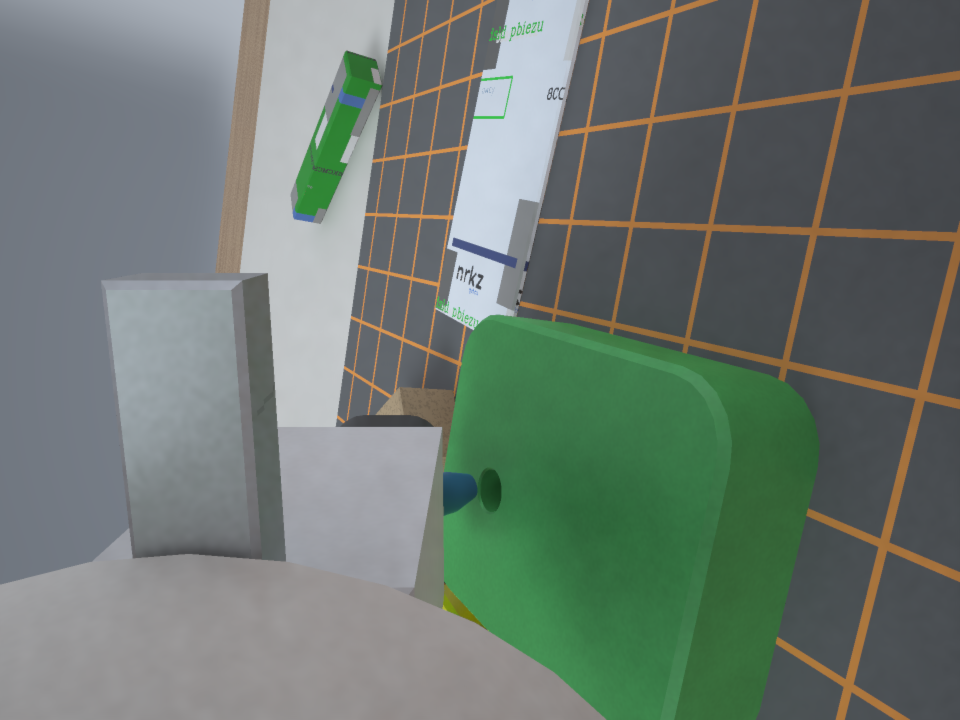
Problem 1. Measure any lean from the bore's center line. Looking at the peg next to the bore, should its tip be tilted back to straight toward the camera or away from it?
Its tip should be tilted back toward the camera.
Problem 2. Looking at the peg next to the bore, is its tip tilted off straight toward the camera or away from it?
Its tip is tilted off away from the camera.
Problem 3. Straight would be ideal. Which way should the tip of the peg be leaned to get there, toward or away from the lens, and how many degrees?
Toward the lens, 4°
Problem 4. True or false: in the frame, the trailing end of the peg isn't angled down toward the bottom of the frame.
False
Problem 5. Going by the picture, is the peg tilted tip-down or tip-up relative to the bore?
tip-up
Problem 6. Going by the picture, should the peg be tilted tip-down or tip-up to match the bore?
tip-down
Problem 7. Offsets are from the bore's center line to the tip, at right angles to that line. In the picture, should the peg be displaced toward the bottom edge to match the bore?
Yes
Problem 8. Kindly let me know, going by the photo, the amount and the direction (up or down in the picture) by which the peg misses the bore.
Up, 1.0 mm
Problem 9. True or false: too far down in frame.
False
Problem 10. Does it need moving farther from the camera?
No.
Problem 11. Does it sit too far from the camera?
Yes.
